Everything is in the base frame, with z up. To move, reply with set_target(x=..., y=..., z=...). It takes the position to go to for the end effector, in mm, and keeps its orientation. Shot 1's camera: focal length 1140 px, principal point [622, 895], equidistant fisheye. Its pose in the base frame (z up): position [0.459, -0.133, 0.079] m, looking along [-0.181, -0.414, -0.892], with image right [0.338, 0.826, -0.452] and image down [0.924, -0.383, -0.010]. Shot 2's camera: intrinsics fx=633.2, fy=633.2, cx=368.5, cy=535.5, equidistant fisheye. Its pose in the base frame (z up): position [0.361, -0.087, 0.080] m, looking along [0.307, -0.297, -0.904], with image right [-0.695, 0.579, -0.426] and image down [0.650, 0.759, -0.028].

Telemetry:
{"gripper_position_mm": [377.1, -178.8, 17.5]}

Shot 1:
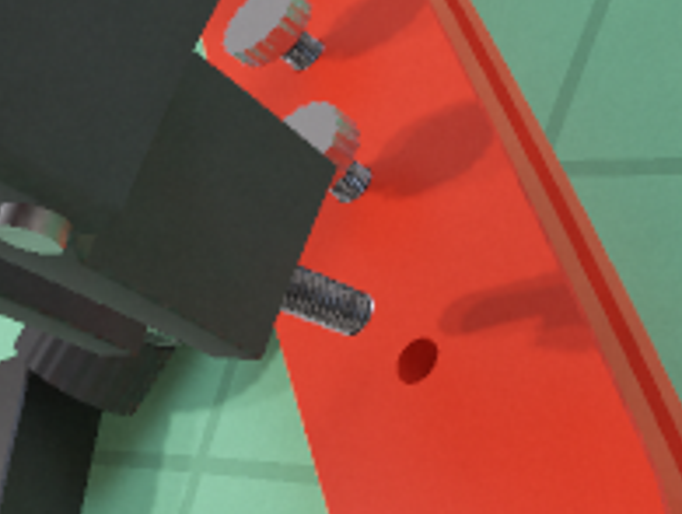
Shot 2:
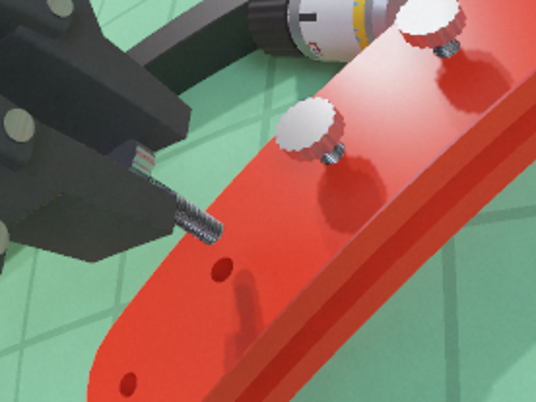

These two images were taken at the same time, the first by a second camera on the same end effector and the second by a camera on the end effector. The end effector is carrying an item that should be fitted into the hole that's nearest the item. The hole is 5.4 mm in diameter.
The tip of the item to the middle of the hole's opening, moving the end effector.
set_target(x=381.9, y=-177.2, z=11.4)
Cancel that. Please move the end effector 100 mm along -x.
set_target(x=277.1, y=-178.8, z=17.5)
